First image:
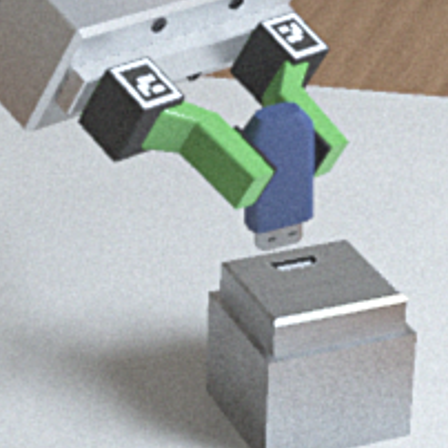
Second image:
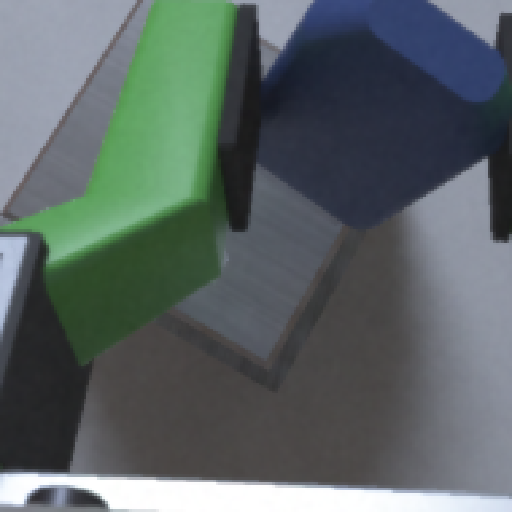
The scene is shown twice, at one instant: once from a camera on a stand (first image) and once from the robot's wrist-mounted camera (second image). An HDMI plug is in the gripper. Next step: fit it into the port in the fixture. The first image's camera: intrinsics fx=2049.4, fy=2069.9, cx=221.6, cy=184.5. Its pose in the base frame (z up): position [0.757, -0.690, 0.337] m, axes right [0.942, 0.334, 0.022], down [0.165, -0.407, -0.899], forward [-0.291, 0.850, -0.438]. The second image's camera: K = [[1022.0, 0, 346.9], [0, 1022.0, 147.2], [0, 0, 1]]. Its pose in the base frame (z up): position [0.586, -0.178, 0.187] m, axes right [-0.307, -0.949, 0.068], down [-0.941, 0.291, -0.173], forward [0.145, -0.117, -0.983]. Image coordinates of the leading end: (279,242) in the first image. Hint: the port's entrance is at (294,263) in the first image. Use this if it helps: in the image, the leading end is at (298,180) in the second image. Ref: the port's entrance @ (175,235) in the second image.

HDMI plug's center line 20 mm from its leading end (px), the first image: (278,189)
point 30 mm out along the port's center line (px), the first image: (298,172)
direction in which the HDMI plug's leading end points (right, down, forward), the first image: [0.03, 0.77, 0.63]
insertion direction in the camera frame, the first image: [-0.02, 0.90, 0.44]
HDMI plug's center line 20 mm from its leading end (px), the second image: (342,136)
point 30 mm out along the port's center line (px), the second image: (148,210)
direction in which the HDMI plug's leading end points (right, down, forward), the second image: [-0.28, 0.26, 0.92]
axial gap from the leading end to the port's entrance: 15.2 mm
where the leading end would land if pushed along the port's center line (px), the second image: (296,195)
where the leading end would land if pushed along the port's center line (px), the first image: (277,289)

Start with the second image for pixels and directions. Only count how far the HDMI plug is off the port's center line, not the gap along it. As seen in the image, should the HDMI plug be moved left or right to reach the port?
Left

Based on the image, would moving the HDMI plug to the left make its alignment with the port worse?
No

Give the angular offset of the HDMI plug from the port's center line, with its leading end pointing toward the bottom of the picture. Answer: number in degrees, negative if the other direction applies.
+6

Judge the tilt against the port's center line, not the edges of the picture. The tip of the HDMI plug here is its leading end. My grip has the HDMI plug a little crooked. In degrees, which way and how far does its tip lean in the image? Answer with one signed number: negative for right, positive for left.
12°

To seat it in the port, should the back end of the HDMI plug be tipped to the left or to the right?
left

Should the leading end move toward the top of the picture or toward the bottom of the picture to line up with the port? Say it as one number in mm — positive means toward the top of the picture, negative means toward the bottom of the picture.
-5.6

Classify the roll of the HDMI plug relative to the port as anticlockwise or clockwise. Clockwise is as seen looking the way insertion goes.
clockwise

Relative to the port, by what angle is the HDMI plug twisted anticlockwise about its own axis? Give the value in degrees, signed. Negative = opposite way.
-3

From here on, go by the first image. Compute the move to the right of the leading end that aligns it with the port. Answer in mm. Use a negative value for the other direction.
+4.7

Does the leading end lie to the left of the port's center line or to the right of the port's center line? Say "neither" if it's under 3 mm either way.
left
